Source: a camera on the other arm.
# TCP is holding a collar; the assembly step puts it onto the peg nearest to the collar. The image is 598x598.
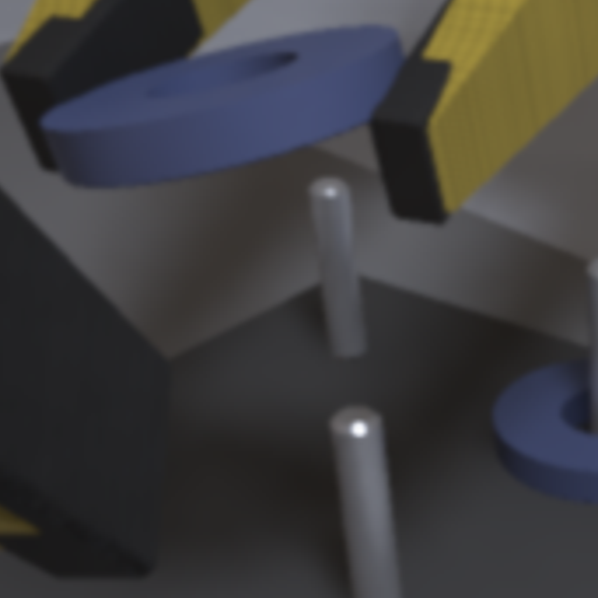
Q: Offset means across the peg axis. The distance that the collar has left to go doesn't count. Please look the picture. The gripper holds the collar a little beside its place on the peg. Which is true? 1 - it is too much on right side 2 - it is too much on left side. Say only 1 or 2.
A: 2
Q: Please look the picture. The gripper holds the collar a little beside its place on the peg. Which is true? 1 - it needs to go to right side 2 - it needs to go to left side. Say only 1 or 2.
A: 1
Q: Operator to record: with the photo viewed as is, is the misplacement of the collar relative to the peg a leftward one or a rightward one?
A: Leftward
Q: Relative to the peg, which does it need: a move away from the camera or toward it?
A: away
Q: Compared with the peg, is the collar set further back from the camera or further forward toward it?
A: Further forward
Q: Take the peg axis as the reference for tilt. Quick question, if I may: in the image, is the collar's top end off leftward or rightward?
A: It is off 10° leftward.
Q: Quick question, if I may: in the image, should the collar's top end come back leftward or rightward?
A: It should come back 10° rightward.
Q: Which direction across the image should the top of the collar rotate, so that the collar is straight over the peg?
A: Right
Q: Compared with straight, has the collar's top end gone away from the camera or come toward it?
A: Away
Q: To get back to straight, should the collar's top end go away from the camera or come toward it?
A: Toward
